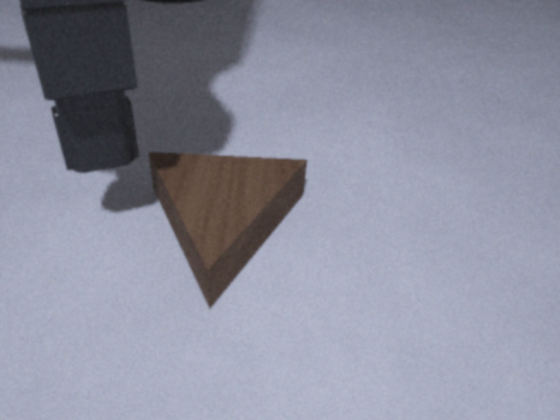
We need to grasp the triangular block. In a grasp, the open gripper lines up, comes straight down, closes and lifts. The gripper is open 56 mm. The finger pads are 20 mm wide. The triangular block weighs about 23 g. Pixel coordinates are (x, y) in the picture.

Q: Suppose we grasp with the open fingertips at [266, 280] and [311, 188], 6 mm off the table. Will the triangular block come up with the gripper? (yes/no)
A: no
